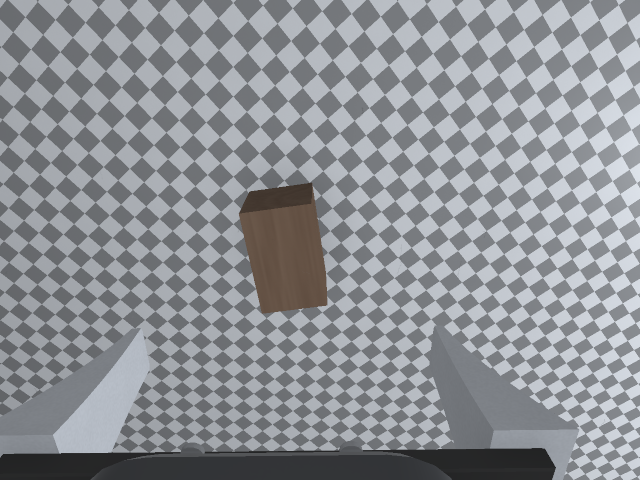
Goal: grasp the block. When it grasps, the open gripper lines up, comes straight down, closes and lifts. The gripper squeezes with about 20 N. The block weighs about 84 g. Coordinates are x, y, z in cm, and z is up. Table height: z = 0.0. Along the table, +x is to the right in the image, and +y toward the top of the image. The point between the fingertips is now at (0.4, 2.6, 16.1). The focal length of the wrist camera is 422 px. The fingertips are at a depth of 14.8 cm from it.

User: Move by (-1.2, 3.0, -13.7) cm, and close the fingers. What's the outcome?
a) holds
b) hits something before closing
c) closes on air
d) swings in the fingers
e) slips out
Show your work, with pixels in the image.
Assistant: Open fingertips: (199, 167) and (361, 166)
Their height above the table: 2.4 cm
Way in: clear.
Between the pads: nothing. They close 0.8 cm to the side of it.
Answer: c

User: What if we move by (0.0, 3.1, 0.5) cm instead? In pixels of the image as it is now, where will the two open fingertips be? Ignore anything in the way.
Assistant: (123, 277) and (446, 274)

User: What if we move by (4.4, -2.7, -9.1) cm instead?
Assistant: (288, 284) and (462, 282)

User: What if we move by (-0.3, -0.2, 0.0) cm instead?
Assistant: (139, 351) and (423, 349)

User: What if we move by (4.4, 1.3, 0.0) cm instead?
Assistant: (269, 317) and (563, 314)
